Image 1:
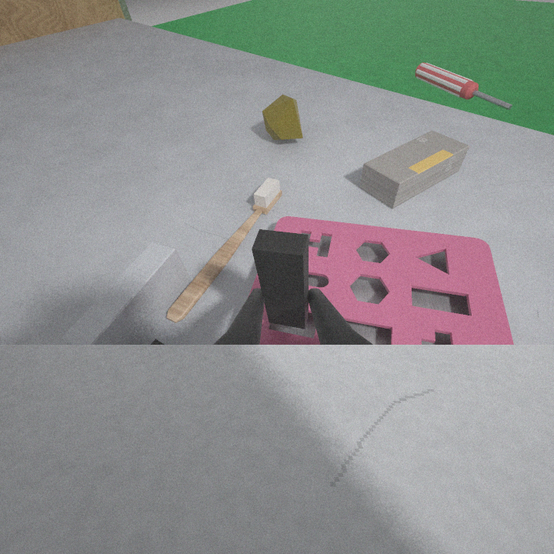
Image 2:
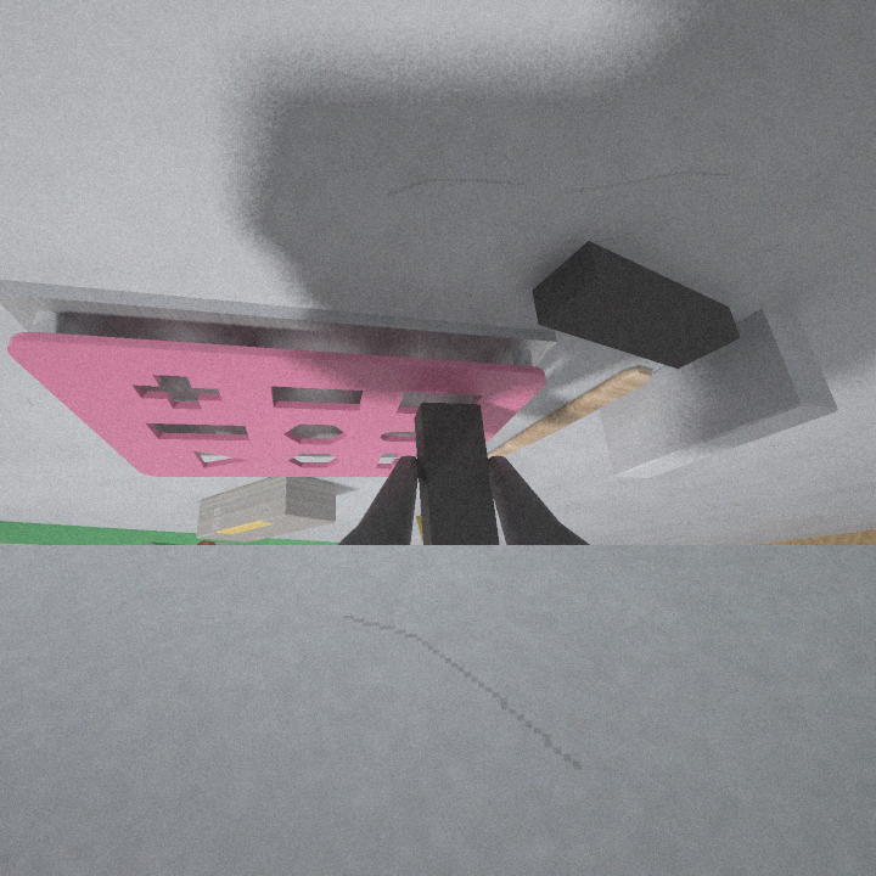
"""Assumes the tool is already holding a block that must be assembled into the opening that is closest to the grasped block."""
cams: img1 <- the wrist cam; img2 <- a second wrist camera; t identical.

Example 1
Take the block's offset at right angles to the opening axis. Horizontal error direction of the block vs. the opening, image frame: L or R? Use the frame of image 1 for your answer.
L
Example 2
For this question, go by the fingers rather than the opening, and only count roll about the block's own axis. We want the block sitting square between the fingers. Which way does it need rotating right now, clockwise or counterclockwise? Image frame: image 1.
It needs rotating counterclockwise, by 14°.
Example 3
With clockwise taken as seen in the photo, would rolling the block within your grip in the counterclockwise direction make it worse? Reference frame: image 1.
No
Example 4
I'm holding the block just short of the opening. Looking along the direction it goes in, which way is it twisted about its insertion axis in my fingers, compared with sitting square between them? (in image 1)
Clockwise
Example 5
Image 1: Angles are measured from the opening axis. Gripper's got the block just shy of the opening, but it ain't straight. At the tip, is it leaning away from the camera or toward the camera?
Away
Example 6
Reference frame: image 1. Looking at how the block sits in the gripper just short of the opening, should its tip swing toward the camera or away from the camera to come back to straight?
Its tip should swing 2° toward the camera.
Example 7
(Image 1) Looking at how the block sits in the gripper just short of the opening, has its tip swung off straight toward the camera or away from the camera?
Its tip has swung 2° away from the camera.
